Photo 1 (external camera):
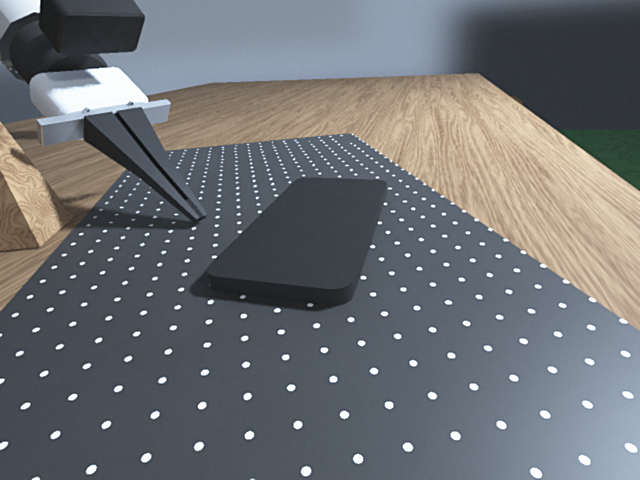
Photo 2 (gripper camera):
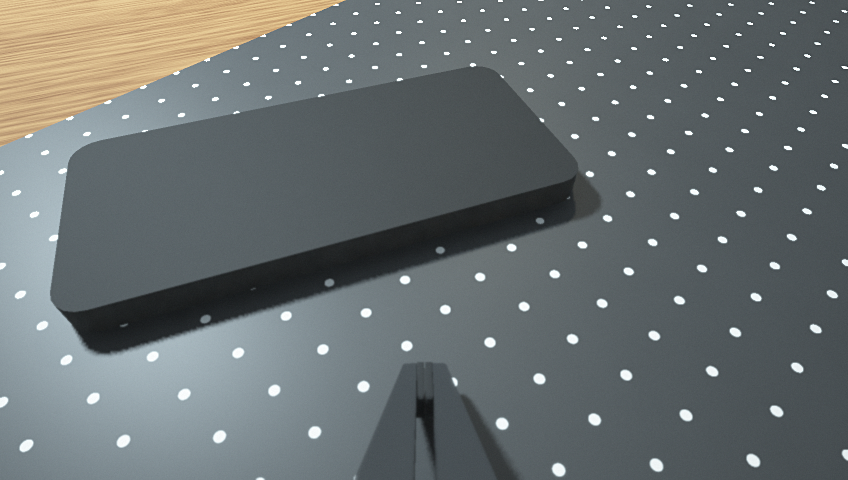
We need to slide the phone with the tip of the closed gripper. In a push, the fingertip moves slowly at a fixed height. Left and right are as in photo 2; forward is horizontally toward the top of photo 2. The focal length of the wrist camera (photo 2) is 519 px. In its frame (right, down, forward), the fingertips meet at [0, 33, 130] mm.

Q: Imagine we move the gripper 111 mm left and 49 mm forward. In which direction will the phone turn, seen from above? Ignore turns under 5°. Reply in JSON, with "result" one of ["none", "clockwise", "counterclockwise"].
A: {"result": "clockwise"}
